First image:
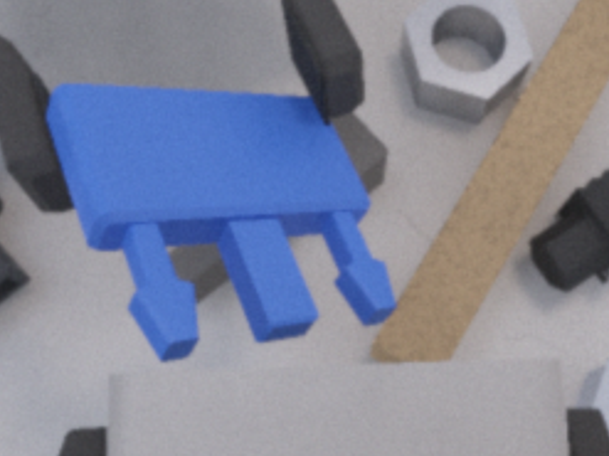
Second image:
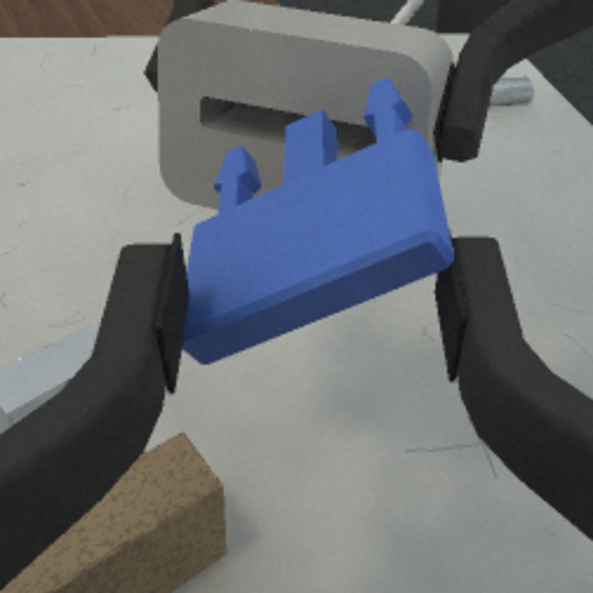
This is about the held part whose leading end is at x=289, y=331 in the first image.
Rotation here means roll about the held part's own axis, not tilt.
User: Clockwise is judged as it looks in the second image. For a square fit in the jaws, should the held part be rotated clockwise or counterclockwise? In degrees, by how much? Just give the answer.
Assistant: 30 degrees clockwise
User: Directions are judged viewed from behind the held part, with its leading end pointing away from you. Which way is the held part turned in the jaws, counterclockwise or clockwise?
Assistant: counterclockwise
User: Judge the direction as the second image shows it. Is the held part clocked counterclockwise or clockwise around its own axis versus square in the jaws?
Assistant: counterclockwise
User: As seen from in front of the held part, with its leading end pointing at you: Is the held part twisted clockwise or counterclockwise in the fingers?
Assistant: clockwise
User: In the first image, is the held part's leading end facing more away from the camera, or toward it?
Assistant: toward
